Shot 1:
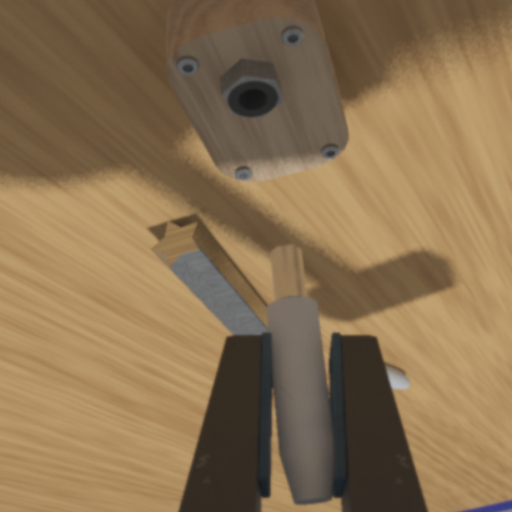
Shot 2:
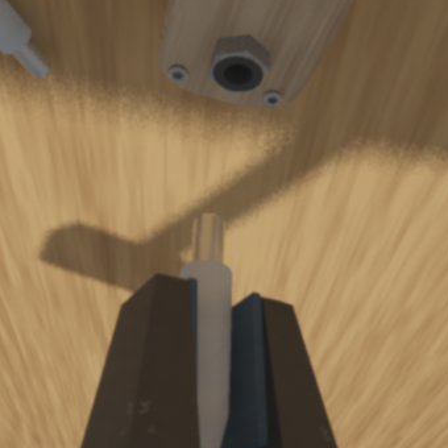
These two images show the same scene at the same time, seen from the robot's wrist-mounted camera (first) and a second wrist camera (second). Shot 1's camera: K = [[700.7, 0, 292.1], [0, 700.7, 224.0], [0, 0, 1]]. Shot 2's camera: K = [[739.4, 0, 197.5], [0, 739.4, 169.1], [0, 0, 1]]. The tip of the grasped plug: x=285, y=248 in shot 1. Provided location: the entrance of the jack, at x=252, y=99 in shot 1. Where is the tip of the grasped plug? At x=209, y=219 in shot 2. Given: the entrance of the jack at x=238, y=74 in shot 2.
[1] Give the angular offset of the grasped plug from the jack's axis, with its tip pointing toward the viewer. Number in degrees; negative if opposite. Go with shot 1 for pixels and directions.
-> 4

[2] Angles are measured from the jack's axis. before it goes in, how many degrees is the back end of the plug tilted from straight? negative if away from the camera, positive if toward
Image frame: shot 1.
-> -4°

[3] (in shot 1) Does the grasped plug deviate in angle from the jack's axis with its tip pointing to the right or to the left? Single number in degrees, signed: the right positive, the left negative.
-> 2

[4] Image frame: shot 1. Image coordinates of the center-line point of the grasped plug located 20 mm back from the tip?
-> x=297, y=358

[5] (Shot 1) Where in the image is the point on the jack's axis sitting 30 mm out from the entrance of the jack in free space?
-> x=268, y=220

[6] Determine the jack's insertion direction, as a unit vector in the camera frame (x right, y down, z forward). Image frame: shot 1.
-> [-0.13, -0.82, 0.55]

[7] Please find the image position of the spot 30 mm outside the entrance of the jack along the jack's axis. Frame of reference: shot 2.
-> x=224, y=194

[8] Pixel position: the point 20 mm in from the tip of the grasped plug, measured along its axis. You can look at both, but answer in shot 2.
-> x=203, y=322

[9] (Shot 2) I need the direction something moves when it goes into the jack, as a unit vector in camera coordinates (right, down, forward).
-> [0.11, -0.80, 0.59]

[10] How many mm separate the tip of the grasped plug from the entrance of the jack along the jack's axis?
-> 36 mm

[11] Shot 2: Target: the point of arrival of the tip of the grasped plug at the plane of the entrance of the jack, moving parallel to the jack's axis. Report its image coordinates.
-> x=228, y=70

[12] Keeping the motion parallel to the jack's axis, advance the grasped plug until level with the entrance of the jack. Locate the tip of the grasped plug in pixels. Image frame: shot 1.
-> x=263, y=98
